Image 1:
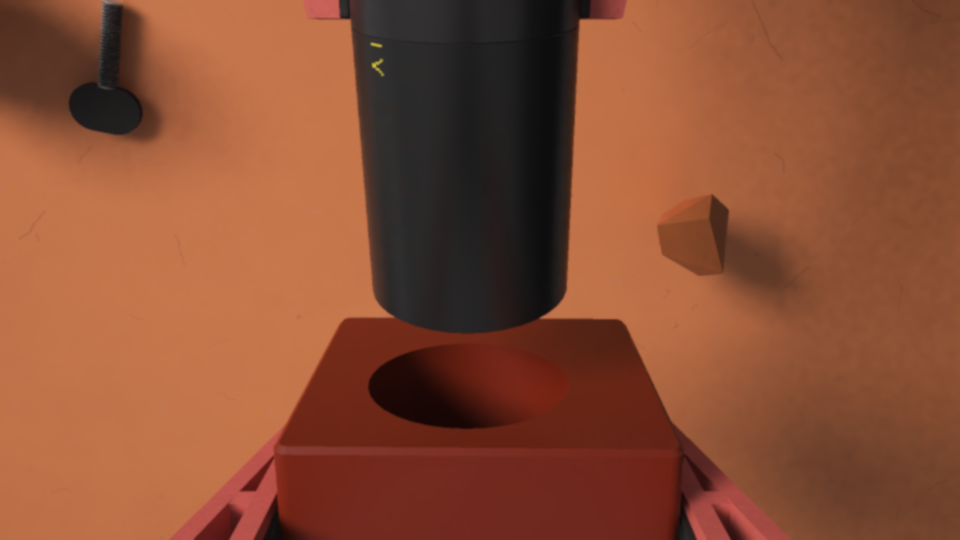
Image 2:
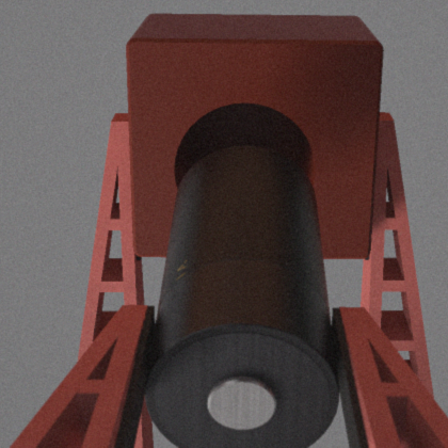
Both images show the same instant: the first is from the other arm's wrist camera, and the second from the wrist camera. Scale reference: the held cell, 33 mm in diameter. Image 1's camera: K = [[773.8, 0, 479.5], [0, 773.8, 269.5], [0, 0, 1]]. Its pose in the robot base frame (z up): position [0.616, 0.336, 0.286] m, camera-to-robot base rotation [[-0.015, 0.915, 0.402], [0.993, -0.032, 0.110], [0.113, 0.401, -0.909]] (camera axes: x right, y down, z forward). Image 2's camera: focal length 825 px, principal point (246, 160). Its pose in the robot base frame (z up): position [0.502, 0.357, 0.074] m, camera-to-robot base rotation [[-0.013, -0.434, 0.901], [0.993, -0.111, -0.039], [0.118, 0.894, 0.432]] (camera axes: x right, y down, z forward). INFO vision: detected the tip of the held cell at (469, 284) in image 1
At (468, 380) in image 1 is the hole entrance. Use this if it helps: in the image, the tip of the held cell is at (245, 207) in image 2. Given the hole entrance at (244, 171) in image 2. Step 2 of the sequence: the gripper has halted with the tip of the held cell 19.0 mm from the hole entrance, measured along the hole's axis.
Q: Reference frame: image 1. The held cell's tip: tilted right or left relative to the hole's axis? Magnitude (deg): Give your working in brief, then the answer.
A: Tip at (469, 284)
30 mm back along its center line: (467, 111)
If it were straight, that would be at (469, 104)
The difference has a component of 2.3 px left
At about 6.4 px/mm, that's 2.3 / 6.4 = 0.4 mm
Its rear end leans asin(0.4 / 30) = 1° that way, so its tip points right
Answer: right, 1 degree
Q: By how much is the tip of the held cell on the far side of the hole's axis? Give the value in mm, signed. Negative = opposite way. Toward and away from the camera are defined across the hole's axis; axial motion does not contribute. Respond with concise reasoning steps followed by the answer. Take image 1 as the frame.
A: Image 1: tip at (469, 284), hole at (468, 380)
Image 2: tip at (245, 207), hole at (244, 171)
Let g be the gap along the axis, d the offset away from image 1's camera, and s the offset to the right in image 1
s ≈ 0.3 mm
In image 1 it looks 16.4 mm out along the axis: 0.91 g + 0.42 d = 16.4
In image 2 it looks 8.3 mm out along the axis: 0.33 g - 0.94 d - 0.03 s = 8.3
Solving: g = 19.0 mm, d = -2.2 mm
Answer: -2.2
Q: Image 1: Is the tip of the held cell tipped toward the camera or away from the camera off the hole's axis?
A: away
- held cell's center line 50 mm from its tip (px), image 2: (242, 355)
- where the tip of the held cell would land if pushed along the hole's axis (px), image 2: (246, 179)
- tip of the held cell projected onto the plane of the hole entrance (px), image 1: (470, 386)
